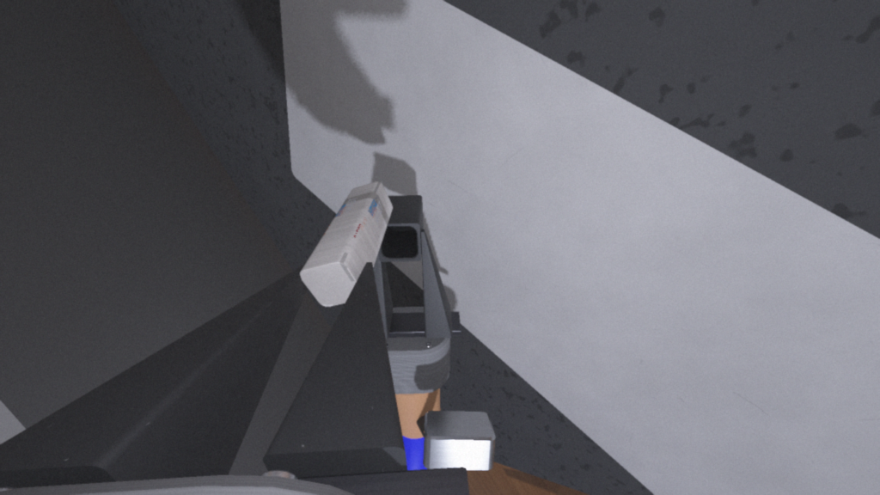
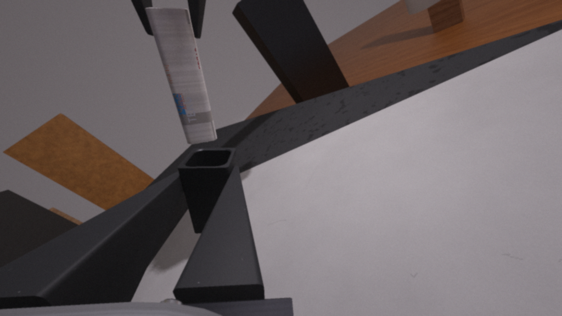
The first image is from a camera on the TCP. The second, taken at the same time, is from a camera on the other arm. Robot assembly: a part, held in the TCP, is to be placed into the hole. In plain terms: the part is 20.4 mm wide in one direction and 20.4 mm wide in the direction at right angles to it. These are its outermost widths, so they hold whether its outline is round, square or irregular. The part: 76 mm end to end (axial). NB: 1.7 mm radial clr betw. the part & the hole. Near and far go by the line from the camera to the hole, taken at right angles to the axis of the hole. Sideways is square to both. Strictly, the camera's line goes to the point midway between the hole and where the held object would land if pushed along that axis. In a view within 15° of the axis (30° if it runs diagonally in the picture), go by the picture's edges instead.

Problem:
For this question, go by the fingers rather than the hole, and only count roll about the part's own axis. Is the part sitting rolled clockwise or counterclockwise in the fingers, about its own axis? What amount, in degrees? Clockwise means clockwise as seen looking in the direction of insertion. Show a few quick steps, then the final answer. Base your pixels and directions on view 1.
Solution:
Across its leading end, its midline runs from (364, 184) to (379, 214)
Square in the fingers, that would run from (369, 184) to (374, 215)
So it's rolled about 17° counterclockwise
Answer: Counterclockwise, 17°

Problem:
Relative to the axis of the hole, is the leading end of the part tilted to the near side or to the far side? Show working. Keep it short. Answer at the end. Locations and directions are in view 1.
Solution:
If it were straight, the part would be seen about 24° from end-on
It's seen about 29° from end-on
Its tail end leans 29 - 24 = 5° to the far side, so its leading end points to the near side
Answer: Near side

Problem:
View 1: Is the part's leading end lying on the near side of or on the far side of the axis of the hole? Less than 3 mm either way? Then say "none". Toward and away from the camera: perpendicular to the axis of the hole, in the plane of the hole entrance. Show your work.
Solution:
View 1: leading end at (372, 200), hole at (398, 243)
View 2: leading end at (202, 137), hole at (209, 156)
Let g be the gap along the axis, d the offset away from view 1's camera, and s the offset to the right in view 1
s ≈ -23.4 mm
In view 1 it looks -22.3 mm out along the axis: 0.5 g + 0.86 d + 0.1 s = -22.3
In view 2 it looks 15.5 mm out along the axis: 0.91 g - 0.32 d - 0.26 s = 15.5
Solving: g = 1.8 mm, d = -24.3 mm
Answer: Near side

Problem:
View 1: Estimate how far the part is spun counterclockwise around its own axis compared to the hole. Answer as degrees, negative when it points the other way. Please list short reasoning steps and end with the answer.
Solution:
Across its leading end, its midline runs from (364, 184) to (379, 214)
Matched to the hole, that would run from (369, 184) to (374, 215)
So it's rolled about 17° counterclockwise
Answer: +17
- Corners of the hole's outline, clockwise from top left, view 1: (378, 227), (416, 226), (417, 258), (382, 258)
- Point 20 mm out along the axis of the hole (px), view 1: (395, 259)
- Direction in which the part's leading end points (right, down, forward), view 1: [0.02, -0.59, 0.81]
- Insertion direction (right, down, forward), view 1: [-0.03, -0.52, 0.85]
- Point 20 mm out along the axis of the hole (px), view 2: (204, 125)
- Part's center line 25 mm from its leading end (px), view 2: (193, 104)
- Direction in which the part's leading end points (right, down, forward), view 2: [0.02, 0.85, 0.53]
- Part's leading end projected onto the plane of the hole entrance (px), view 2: (202, 139)
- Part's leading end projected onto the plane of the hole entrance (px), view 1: (372, 198)
